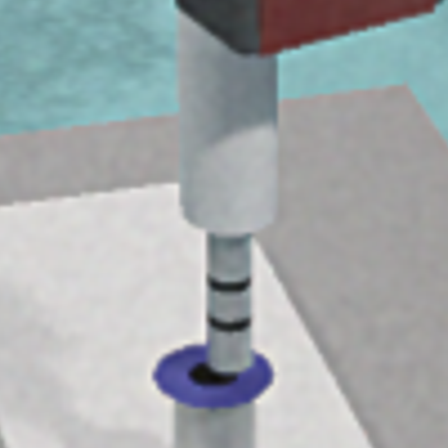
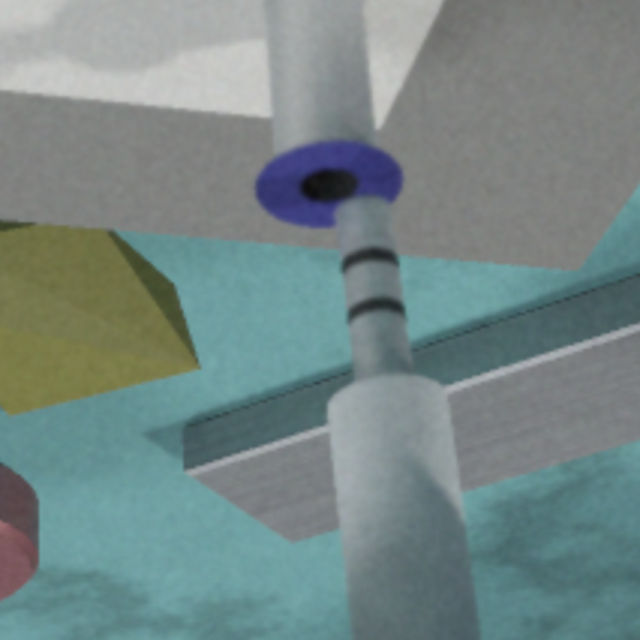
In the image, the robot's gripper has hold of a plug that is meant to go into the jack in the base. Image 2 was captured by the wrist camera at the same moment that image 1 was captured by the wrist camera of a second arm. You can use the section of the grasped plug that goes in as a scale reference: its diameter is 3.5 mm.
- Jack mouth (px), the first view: [213, 374]
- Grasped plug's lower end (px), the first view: [230, 365]
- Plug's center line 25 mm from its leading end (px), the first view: [227, 78]
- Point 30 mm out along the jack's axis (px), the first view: [209, 23]
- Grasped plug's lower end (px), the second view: [362, 204]
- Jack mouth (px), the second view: [328, 185]
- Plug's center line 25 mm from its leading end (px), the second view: [408, 575]
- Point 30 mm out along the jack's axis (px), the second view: [367, 629]
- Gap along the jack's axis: 2 mm
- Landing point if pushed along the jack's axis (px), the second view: [360, 180]
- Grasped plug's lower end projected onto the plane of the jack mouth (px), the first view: [230, 385]
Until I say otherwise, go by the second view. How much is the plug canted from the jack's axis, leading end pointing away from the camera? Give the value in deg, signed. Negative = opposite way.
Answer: -1
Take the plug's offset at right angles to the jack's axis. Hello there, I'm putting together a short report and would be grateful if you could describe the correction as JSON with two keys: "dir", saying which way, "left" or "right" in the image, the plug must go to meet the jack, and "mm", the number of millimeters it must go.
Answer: {"dir": "left", "mm": 2}
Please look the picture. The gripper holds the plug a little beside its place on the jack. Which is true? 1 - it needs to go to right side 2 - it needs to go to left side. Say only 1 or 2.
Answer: 2
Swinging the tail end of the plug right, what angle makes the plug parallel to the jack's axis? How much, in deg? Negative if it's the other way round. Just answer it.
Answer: -1
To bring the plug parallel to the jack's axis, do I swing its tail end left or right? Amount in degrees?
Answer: Left, 1 degree
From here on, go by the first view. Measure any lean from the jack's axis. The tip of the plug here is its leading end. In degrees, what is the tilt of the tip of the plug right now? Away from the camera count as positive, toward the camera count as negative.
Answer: +2°
